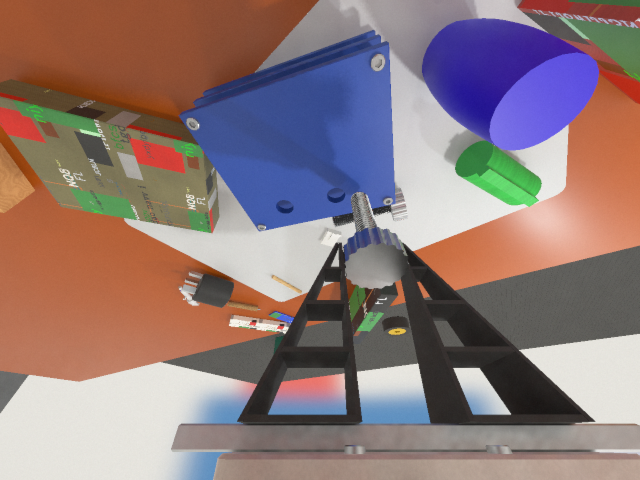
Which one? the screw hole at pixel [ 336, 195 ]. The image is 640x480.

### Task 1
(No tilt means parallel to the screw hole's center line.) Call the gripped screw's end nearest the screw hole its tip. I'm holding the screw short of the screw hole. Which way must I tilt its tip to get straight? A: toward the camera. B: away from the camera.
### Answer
A
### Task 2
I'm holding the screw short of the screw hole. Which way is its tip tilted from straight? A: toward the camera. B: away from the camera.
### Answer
B
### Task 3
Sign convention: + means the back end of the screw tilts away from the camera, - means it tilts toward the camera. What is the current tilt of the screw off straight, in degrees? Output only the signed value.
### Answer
-11
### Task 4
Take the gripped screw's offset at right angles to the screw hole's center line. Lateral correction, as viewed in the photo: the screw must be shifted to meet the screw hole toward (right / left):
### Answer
Left
